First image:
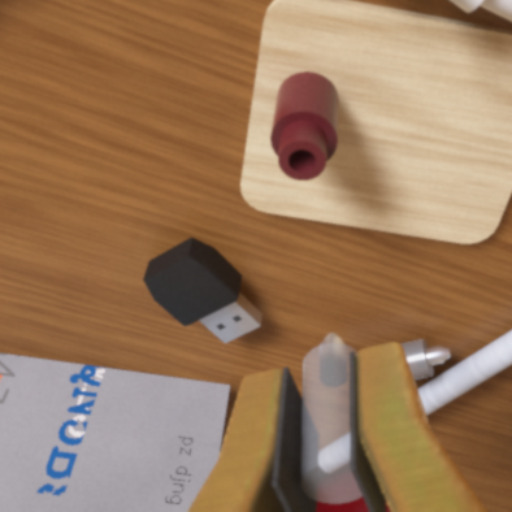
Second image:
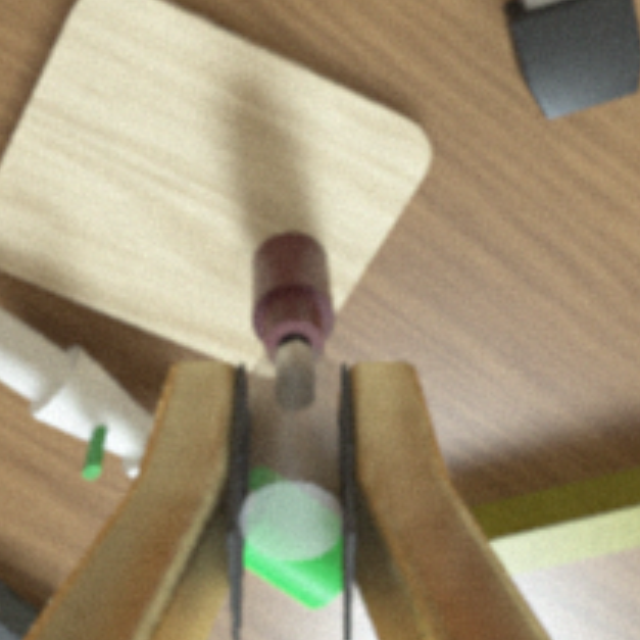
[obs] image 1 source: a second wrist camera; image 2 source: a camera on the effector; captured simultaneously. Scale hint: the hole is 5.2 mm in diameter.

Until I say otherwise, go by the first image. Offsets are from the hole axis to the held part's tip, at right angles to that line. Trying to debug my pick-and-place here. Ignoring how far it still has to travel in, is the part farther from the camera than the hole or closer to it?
Farther

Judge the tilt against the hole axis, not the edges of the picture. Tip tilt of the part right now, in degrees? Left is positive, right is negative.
+2.2°

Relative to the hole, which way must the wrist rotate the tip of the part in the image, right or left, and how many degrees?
Right, 2.2 degrees

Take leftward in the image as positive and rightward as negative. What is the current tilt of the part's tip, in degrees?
2.2°

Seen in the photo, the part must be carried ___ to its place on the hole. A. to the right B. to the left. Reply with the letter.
B

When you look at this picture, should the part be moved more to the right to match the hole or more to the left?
left
